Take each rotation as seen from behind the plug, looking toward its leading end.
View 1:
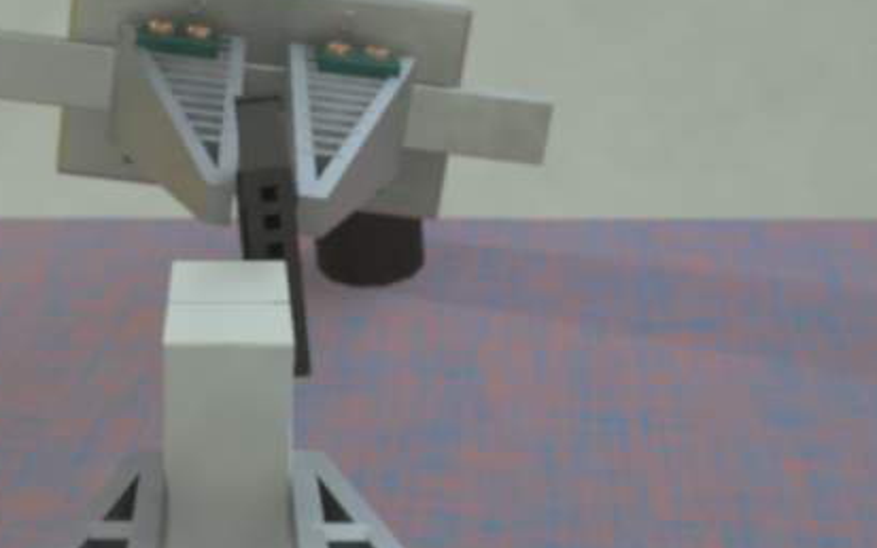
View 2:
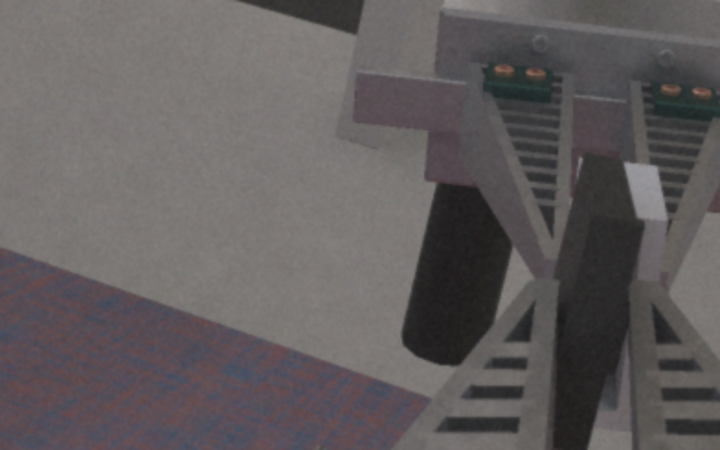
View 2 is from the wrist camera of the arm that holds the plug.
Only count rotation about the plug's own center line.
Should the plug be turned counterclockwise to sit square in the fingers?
yes

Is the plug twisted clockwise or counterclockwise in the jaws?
clockwise
